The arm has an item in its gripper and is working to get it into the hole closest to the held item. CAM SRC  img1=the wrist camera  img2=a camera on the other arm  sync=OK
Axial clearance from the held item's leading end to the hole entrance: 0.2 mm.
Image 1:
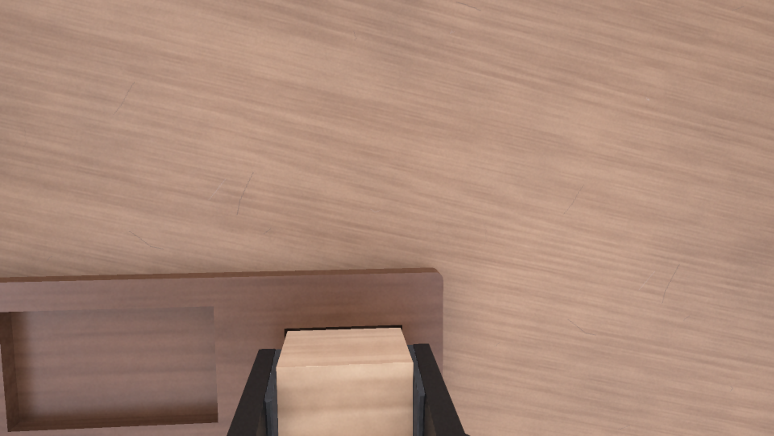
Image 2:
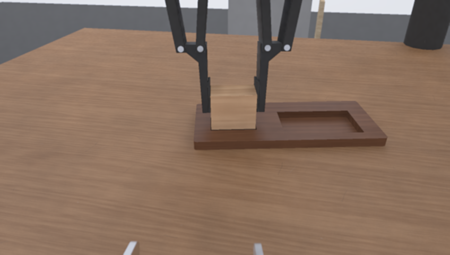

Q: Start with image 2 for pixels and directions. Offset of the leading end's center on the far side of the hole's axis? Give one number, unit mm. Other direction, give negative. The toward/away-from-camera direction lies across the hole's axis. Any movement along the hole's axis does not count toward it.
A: 0.0
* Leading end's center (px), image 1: (345, 360)
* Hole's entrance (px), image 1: (344, 360)
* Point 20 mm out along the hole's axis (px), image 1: (344, 385)
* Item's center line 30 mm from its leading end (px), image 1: (345, 400)
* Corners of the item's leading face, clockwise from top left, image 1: (287, 331), (400, 327), (400, 389), (289, 394)
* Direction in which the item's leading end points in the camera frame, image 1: [-0.08, -0.10, 0.99]
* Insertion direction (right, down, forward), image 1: [-0.08, -0.11, 0.99]
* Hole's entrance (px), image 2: (232, 123)
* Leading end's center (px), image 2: (232, 122)
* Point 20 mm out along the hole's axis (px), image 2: (233, 102)
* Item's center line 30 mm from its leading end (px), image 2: (233, 91)
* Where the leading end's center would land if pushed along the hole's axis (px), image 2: (232, 123)
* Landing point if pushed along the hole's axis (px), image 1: (344, 360)
